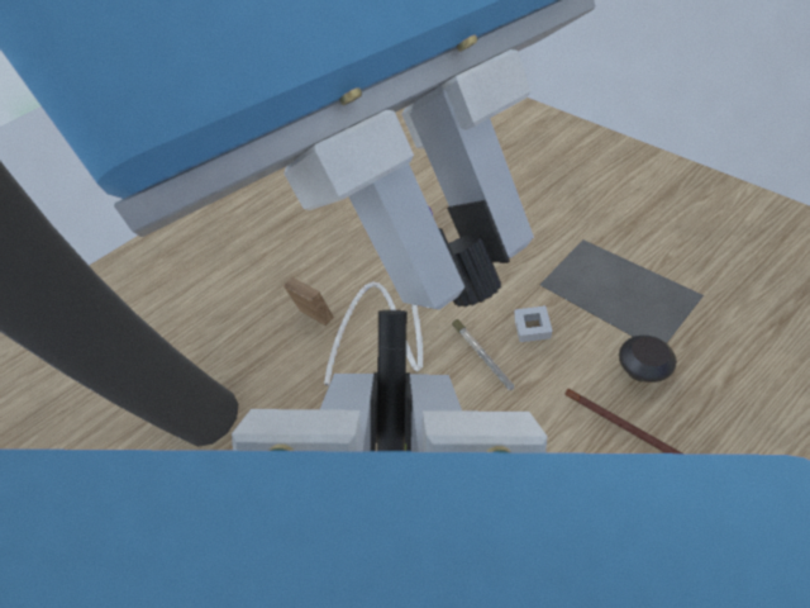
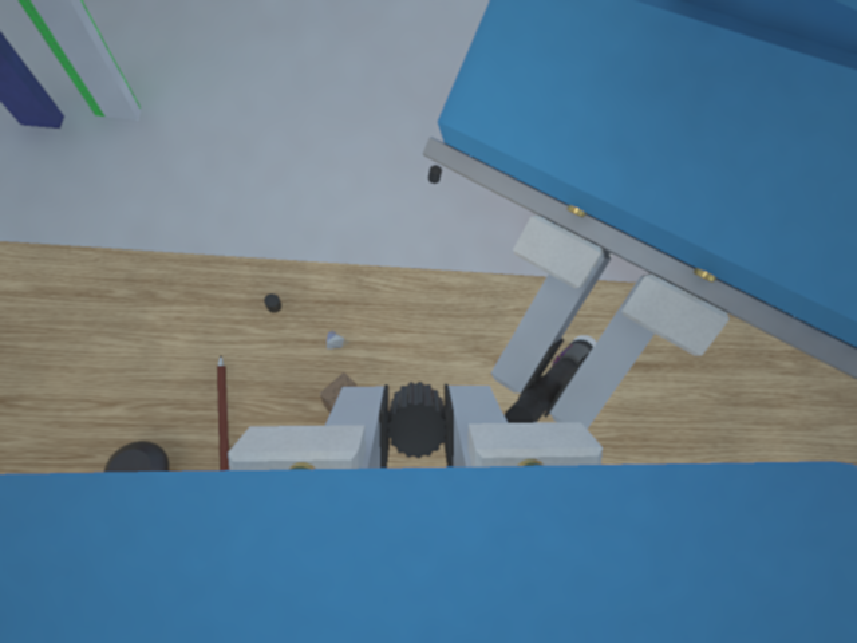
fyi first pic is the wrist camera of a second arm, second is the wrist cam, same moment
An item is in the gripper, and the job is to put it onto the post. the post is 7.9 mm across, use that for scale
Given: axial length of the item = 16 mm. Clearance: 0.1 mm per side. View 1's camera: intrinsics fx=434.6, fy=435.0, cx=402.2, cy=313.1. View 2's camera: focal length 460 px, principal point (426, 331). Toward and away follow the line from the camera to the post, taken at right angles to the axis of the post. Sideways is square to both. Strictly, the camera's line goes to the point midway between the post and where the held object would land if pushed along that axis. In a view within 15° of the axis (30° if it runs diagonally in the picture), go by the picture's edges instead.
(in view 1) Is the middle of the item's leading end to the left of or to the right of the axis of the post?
right
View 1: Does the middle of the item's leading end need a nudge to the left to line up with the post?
yes
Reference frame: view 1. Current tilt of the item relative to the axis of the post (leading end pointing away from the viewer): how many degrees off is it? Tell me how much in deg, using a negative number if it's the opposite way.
15.9
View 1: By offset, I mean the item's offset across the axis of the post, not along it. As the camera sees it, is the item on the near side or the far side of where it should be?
the far side
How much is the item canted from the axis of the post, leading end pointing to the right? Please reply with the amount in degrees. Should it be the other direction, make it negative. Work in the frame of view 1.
25.5
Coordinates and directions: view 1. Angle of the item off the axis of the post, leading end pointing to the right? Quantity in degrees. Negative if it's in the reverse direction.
25.5
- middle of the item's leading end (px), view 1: (477, 293)
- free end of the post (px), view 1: (392, 311)
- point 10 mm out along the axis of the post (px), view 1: (393, 274)
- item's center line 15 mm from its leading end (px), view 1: (457, 248)
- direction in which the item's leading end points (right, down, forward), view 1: [0.43, 0.83, 0.34]
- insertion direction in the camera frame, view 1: [-0.02, 0.99, 0.15]
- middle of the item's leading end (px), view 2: (416, 406)
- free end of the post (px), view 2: (518, 420)
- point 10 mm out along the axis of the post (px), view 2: (505, 434)
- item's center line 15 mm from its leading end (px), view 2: (417, 429)
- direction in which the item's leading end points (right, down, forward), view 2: [-0.02, -0.21, 0.98]
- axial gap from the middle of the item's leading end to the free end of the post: 4 mm
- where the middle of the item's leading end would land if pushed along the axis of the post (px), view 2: (423, 402)
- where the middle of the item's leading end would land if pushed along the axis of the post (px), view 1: (476, 306)
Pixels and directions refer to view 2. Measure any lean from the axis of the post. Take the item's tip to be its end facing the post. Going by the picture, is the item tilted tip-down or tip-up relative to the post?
tip-up
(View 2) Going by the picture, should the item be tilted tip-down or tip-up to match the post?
tip-down
